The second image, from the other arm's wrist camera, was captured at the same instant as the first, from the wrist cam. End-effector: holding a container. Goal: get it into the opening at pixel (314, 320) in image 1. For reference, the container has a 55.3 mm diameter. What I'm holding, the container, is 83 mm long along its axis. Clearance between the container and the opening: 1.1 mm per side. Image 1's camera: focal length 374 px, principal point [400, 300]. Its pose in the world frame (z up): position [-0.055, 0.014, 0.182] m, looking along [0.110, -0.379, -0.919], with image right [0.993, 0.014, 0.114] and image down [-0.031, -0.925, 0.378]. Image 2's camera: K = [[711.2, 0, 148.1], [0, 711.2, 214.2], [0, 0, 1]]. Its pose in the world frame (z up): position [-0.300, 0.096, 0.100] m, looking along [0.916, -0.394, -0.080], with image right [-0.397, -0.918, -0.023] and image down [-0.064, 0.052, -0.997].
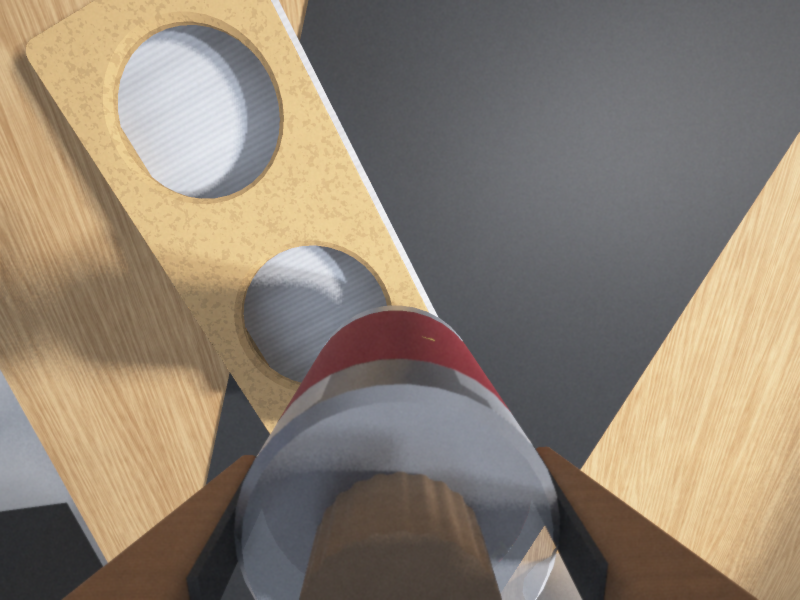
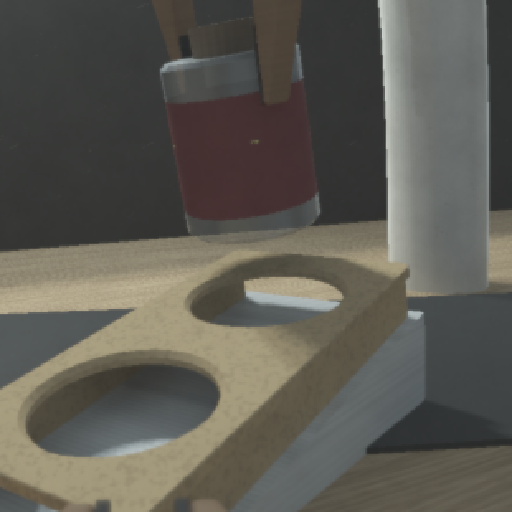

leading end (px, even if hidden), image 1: [395, 381]
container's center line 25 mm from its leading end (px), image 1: [395, 414]
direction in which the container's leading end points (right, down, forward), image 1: [-0.02, -0.17, 0.99]
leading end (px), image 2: [253, 223]
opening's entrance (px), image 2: [264, 293]
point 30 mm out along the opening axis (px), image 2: [255, 217]
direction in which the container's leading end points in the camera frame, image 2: [0.18, 0.95, 0.25]
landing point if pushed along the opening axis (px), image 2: [258, 263]
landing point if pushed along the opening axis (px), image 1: [394, 362]
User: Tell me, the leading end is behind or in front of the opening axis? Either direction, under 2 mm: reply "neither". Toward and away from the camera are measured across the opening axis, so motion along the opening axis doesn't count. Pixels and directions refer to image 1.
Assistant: behind
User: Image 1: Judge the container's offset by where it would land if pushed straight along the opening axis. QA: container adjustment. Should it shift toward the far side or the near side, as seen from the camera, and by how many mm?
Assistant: Near side, 7 mm
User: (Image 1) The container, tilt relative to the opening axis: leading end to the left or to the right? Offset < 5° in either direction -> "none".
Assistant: none
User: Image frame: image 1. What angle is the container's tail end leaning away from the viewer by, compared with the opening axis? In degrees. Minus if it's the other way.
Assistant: -2
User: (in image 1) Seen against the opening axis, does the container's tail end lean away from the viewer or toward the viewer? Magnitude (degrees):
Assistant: 2° toward
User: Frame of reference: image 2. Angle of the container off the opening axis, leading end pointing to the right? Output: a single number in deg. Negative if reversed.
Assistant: 2
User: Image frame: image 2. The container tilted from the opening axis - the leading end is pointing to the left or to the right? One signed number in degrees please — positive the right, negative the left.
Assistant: 2
